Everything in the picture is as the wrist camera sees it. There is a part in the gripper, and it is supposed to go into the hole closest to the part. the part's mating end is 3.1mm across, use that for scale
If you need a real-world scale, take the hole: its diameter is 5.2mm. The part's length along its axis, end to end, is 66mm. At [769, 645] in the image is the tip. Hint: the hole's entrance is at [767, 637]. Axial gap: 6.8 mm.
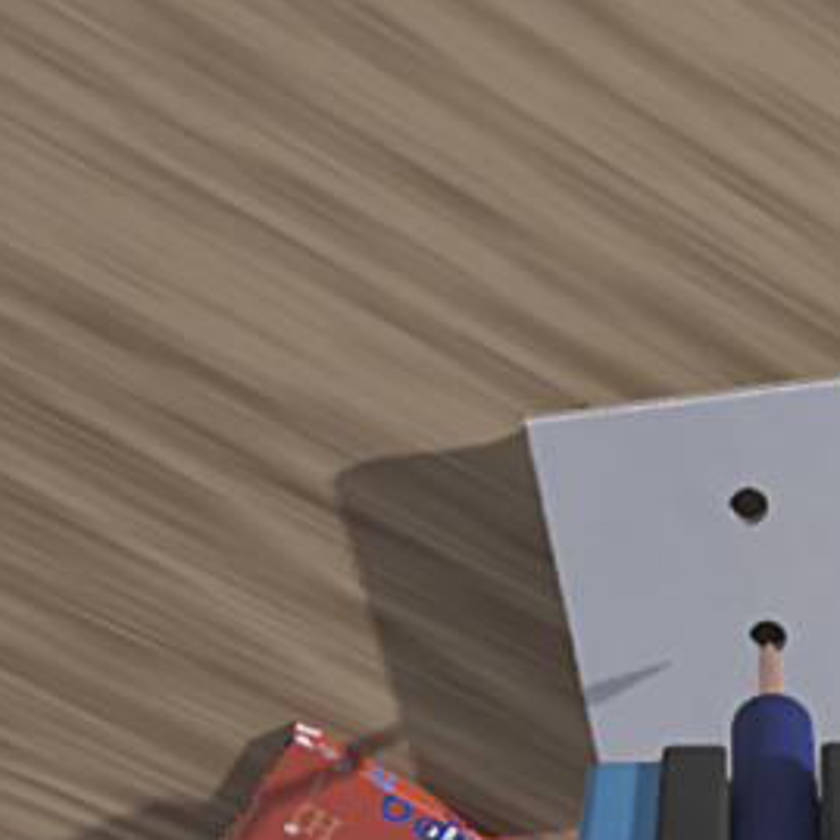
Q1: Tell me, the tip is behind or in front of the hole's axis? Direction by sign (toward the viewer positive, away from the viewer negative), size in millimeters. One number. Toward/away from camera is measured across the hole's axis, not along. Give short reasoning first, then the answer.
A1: Tip at [769, 645], hole at [767, 637]
Gap along the axis ≈ 6.8 mm
Pushed straight in, it lands at [768, 622]
Its miss has a component of 15.0 px toward the viewer
Scale that way ≈ 6.78 px/mm
Offset = 15.0 / 6.78 = 2.2 mm
=> +2.2
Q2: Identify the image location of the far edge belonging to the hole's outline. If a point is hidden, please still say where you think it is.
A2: [767, 655]
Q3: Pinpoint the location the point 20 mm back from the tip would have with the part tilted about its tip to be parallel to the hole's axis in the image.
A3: [771, 719]
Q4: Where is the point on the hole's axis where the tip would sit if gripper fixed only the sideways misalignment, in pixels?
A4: [768, 660]
